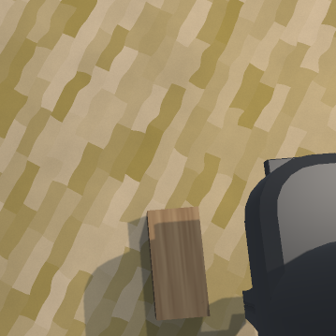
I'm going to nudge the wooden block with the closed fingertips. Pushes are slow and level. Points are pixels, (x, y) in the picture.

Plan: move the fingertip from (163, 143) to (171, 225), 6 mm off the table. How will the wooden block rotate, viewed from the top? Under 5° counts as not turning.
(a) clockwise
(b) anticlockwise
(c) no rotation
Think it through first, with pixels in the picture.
In the picture, it goes mostly down.
The center of mass is at (176, 262).
The push's line passes through the center of mass.
Pushing down, through the center of mass, slides it with almost no turn.
Answer: c
